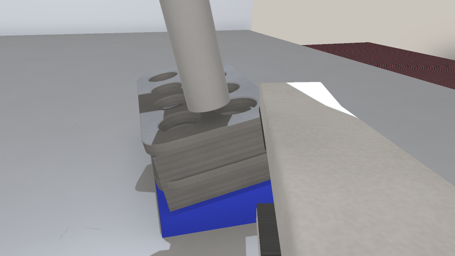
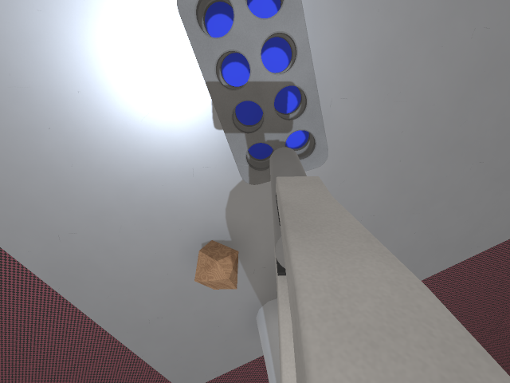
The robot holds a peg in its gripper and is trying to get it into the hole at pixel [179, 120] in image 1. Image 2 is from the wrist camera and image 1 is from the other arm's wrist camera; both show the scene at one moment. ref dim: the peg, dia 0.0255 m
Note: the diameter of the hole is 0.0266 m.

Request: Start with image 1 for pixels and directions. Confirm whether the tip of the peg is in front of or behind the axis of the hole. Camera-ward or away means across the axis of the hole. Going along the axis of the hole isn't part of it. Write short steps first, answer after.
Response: Image 1: tip at [209, 103], hole at [179, 120]
Image 2: tip at [284, 161], hole at [260, 157]
Let g be the gap along the axis, d the offset away from image 1's camera, and s the offset to the right in image 1
s ≈ 19.8 mm
In image 1 it looks 5.0 mm out along the axis: 0.92 g + 0.39 d - 0.02 s = 5.0
In image 2 it looks 3.9 mm out along the axis: 0.34 g - 0.92 d - 0.18 s = 3.9
Solving: g = 8.0 mm, d = -5.1 mm
Final answer: in front
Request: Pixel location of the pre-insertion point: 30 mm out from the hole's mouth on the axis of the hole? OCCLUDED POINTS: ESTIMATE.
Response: [166, 73]
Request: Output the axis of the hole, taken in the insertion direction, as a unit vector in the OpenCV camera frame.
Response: [0.18, 0.88, 0.44]
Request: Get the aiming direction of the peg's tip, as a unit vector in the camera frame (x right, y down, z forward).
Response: [0.20, 0.90, 0.39]
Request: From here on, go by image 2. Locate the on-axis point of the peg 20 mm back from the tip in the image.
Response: [285, 169]
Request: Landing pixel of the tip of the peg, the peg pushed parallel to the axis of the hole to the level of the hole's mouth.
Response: [283, 158]
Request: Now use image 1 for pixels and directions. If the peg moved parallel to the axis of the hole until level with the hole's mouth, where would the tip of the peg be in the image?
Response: [211, 116]
